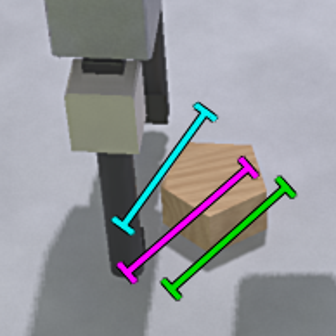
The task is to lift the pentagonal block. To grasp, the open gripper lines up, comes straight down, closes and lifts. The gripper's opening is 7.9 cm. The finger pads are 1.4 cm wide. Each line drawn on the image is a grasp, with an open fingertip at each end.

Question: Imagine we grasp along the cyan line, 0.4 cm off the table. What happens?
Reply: The fingers miss it, and close on air.
